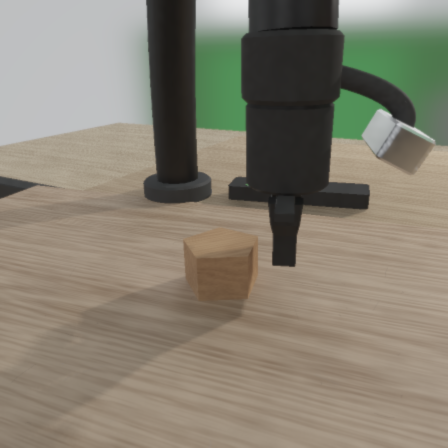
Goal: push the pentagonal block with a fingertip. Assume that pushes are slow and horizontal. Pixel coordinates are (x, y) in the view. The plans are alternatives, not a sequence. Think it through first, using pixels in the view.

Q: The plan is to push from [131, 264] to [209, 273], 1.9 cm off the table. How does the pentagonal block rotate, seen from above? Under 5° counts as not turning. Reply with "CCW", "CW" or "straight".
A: Center of mass: [221, 263]
Looking along the push, its line passes 2.1 cm right of the center of mass.
Pushing on the right turns it counterclockwise.
Answer: CCW

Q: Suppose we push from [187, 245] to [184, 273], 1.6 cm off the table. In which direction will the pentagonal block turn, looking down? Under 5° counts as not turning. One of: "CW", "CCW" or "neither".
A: Center of mass: [221, 263]
Looking along the push, its line passes 2.9 cm right of the center of mass.
Pushing on the right turns it counterclockwise.
Answer: CCW

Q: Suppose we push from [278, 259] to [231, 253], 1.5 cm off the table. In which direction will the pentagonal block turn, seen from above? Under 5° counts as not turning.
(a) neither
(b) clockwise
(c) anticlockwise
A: Center of mass: [221, 263]
Looking along the push, its line passes 2.3 cm right of the center of mass.
Pushing on the right turns it counterclockwise.
Answer: c

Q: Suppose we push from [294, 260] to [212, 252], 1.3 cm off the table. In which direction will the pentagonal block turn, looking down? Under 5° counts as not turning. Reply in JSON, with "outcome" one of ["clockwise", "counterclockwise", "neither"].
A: Center of mass: [221, 263]
Looking along the push, its line passes 2.5 cm right of the center of mass.
Pushing on the right turns it counterclockwise.
Answer: {"outcome": "counterclockwise"}

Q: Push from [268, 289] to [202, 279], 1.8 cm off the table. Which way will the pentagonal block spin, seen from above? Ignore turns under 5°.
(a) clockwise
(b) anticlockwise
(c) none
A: Center of mass: [221, 263]
Looking along the push, its line passes 2.9 cm left of the center of mass.
Pushing on the left turns it clockwise.
Answer: a

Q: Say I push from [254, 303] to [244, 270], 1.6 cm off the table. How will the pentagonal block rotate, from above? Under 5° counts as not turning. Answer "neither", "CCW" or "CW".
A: Center of mass: [221, 263]
Looking along the push, its line passes 1.6 cm right of the center of mass.
Pushing on the right turns it counterclockwise.
Answer: CCW
